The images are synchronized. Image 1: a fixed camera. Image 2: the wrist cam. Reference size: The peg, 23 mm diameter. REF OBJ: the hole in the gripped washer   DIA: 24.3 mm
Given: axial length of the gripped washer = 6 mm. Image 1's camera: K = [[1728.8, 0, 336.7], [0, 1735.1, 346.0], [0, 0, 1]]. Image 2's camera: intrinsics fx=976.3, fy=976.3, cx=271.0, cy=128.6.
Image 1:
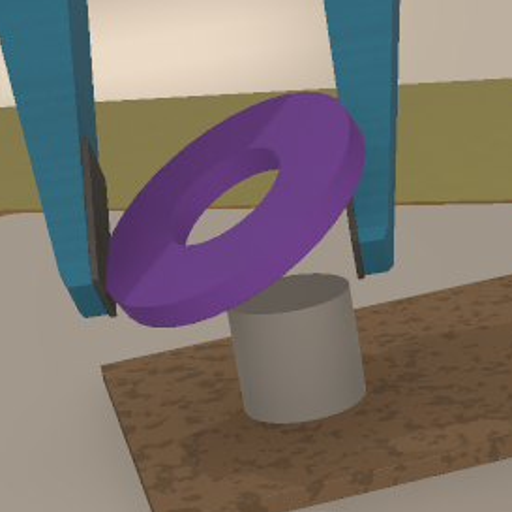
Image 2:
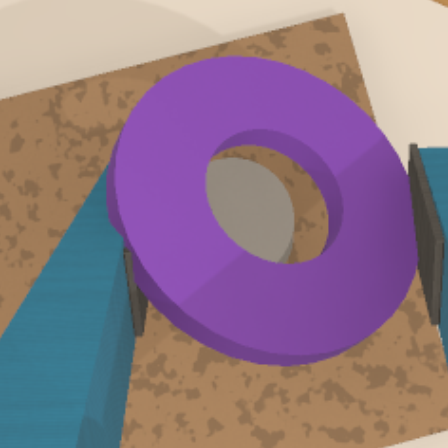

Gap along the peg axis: 15.2 mm
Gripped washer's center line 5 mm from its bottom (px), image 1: (224, 198)
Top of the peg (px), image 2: (231, 219)
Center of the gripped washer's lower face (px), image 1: (240, 217)
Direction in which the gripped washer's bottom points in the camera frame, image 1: [0.53, 0.66, 0.53]
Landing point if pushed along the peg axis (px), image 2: (265, 221)

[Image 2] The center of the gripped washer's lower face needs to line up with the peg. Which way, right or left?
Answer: Left

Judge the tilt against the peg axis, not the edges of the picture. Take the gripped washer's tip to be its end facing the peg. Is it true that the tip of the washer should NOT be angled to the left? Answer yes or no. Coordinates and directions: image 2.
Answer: yes

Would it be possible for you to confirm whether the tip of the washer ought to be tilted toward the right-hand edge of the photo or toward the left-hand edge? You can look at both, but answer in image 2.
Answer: It ought to be tilted toward the right-hand edge.
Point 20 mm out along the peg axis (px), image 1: (269, 187)
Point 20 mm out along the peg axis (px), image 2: (224, 201)

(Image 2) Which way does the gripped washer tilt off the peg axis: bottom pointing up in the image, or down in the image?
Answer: Down
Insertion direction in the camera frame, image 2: [0.02, 0.24, 0.97]
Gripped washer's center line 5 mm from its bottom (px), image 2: (274, 195)
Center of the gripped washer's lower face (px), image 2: (262, 208)
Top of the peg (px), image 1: (287, 293)
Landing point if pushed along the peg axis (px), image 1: (254, 297)

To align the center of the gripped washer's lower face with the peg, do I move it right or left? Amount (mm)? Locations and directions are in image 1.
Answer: 6.1 mm right

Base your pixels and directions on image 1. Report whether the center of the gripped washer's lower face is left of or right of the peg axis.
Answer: Left

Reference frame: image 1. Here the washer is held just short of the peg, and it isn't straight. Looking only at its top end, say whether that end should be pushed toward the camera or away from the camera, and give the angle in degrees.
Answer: Away from the camera, 16.4°

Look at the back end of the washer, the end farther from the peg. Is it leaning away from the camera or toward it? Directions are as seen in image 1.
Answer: Toward it
